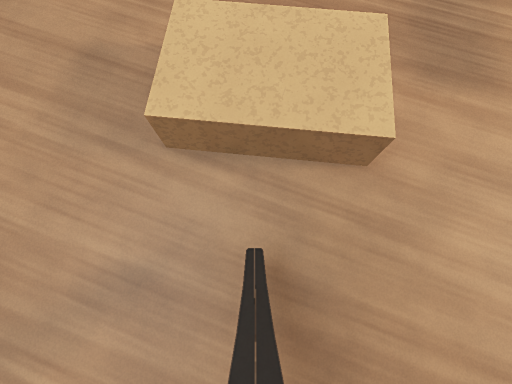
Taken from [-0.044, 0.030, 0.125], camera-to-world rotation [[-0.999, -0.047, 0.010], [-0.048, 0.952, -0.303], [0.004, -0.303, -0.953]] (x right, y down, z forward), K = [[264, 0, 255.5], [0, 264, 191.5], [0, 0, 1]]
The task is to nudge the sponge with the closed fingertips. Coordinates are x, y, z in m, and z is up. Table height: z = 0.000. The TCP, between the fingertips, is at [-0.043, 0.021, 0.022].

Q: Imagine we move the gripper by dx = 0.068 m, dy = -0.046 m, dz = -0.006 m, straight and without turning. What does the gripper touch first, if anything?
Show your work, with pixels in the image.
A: Path of the gripper's tip: [254, 252] to [110, 142]
Height above the table: 0.022 m to 0.016 m
Nothing is in the way.
Answer: Nothing

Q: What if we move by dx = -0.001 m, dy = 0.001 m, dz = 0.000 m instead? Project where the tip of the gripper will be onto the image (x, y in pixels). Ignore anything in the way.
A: [257, 256]

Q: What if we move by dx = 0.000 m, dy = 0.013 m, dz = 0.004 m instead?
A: [252, 287]
